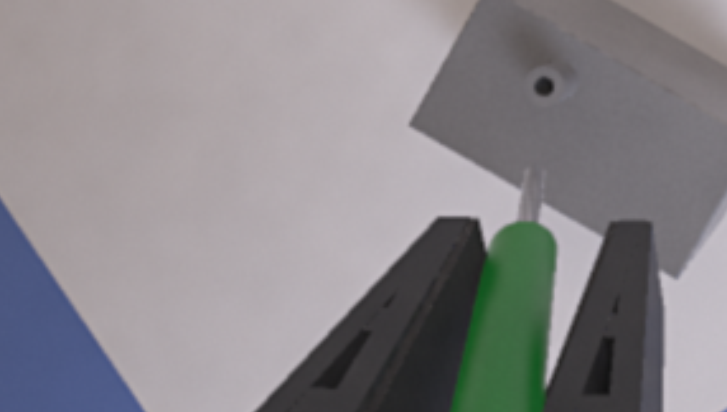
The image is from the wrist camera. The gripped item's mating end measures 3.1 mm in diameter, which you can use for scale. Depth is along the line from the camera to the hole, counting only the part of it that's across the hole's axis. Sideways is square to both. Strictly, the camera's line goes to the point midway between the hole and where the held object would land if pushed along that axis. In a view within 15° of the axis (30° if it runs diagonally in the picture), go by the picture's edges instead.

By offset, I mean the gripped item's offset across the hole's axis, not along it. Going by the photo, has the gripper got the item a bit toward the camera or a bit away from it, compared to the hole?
A bit toward the camera, 0.8 mm.
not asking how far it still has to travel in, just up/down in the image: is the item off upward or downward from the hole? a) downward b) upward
a
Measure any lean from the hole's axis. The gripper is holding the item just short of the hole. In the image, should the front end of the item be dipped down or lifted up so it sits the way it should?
down
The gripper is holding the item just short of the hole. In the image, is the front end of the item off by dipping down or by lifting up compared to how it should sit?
up
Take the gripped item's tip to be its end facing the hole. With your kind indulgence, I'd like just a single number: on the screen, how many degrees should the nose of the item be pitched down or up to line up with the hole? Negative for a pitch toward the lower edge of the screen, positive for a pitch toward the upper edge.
-16°
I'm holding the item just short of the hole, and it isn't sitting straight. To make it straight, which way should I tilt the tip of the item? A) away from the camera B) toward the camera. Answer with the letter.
B
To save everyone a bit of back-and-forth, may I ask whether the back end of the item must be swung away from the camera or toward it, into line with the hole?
Away
